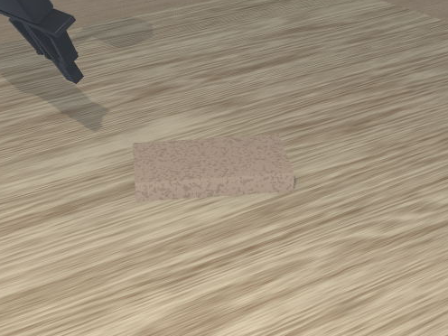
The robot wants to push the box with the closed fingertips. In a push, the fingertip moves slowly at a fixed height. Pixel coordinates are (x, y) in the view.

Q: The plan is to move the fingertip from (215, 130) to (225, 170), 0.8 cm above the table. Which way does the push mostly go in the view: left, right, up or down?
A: down

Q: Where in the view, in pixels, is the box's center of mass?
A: (210, 166)

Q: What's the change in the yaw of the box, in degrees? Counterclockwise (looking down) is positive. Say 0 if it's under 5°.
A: -24
